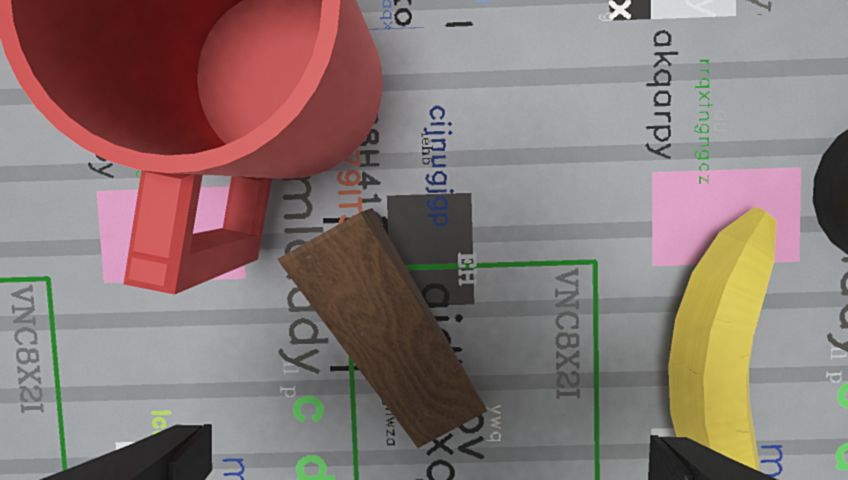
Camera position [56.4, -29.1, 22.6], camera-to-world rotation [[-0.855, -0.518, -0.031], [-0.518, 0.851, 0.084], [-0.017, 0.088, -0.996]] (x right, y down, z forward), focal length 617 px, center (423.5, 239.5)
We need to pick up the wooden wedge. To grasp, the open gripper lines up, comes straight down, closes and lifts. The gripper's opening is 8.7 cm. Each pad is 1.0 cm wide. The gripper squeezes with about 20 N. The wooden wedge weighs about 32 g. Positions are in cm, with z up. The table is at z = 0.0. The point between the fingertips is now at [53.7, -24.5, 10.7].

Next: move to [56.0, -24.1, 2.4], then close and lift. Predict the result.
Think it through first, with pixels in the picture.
Open fingertips: [236, 318] and [497, 324]
Their height above the table: 2.4 cm
Way in: clear.
The fingers overlap it by 0.6 cm from their tips.
They meet a corner or a slope.
That's too steep for friction to hold.
Answer: It slips out of the fingers as they lift.
